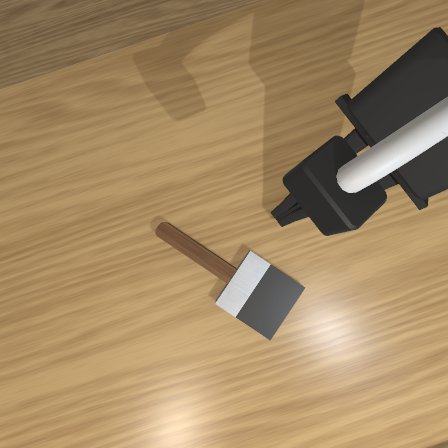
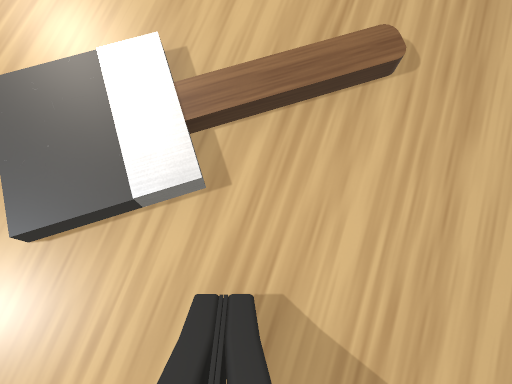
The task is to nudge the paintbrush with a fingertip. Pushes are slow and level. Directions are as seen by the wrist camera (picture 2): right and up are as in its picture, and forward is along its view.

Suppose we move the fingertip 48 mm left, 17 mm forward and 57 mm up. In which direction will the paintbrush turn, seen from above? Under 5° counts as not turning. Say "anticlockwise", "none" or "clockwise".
clockwise

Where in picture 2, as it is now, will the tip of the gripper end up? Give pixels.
[106, 155]

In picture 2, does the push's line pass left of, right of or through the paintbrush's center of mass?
Left of it

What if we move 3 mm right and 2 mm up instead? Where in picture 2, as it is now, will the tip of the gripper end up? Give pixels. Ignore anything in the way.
[233, 310]
